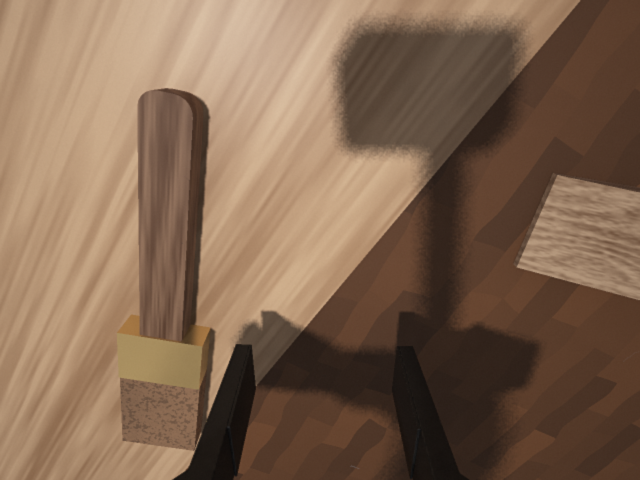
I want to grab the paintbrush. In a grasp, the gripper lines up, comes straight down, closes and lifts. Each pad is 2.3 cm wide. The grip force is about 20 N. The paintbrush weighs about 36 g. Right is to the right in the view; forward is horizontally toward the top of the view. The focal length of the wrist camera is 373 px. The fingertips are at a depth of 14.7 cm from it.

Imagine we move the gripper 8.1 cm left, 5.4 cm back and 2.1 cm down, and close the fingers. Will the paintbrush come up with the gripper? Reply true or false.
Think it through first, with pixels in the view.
Open fingertips: [109, 416] and [217, 418]
Their height above the table: 0.7 cm
Way in: clear.
The fingers overlap it by 0.5 cm from their tips.
Width at the pads: 4.1 cm
Once gripped, the pads press on it about 5° from head-on.
Weight: about 36 g
Center of mass: [166, 326], 5.8 cm horizontally from the middle of where it's gripped
The pads can hold that.
Answer: true
